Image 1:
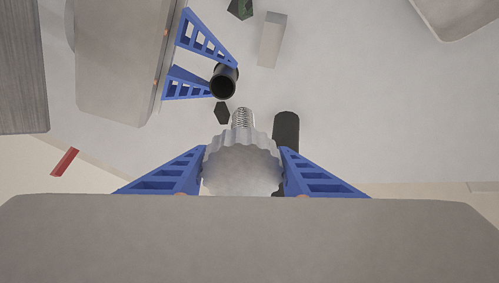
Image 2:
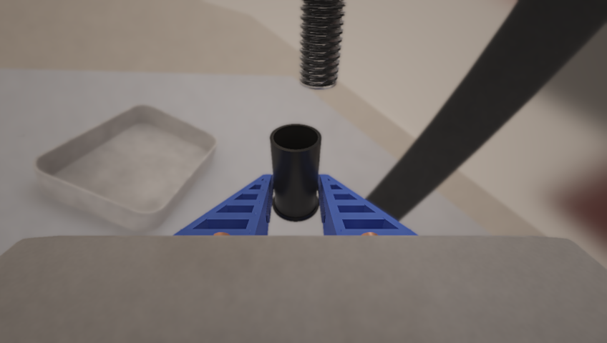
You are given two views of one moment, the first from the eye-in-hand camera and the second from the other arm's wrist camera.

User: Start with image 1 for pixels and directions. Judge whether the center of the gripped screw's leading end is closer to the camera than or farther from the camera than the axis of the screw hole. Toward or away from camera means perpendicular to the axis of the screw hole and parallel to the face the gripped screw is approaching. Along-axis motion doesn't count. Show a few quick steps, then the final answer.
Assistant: Image 1: tip at (243,116), screw hole at (222,87)
Image 2: tip at (318,83), screw hole at (295,136)
Let g be the gap along the axis, d the offset away from image 1's camera, and s the offset to the right in image 1
s ≈ 17.7 mm
In image 1 it looks 14.5 mm out along the axis: 0.33 g + 0.93 d - 0.17 s = 14.5
In image 2 it looks 21.4 mm out along the axis: 0.84 g + 0.15 d + 0.51 s = 21.4
Solving: g = 12.1 mm, d = 14.5 mm
Final answer: Farther
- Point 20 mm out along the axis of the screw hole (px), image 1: (219,97)
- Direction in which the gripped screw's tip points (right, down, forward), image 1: [0.01, -0.57, 0.82]
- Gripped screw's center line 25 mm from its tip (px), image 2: (322,7)
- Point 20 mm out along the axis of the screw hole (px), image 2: (295,82)
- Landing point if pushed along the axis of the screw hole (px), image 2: (316,110)
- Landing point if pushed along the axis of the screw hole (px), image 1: (243,109)
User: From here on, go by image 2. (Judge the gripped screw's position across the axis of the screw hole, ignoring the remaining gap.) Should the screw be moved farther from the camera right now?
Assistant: No
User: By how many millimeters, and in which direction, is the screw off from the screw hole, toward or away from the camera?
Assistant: 21.5 mm away from the camera
